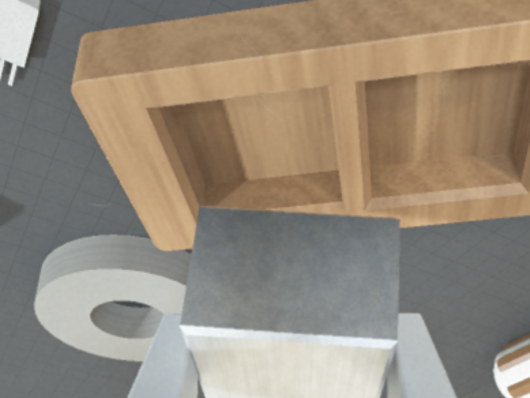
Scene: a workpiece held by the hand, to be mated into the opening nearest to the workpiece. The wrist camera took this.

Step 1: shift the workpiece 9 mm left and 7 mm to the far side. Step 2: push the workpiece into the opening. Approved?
No. Tilt the workpiece's back end 5 degrees right and 3 degrees to the near side, pivoting on its leading end. Twist it 8 degrees counterclockwise, as seen from its back end. Then make that move, and guide it straight in.
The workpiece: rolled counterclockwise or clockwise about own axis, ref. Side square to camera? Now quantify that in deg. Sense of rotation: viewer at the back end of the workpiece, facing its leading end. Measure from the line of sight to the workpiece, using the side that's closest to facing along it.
Counterclockwise, 3 degrees
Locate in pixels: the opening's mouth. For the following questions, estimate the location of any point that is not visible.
(258, 164)
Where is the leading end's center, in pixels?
(299, 262)
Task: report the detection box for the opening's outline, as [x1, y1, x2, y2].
[157, 92, 342, 222]
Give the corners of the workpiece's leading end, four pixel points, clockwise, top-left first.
(206, 206), (393, 217), (374, 307), (224, 297)
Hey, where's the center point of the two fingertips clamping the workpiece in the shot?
(292, 322)
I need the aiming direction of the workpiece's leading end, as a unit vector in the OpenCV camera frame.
[0.08, -0.91, 0.40]
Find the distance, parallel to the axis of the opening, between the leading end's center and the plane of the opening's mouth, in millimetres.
32 mm
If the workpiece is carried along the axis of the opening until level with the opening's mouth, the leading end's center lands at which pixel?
(297, 143)
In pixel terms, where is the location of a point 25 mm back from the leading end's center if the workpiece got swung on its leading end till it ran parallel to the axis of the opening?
(301, 373)
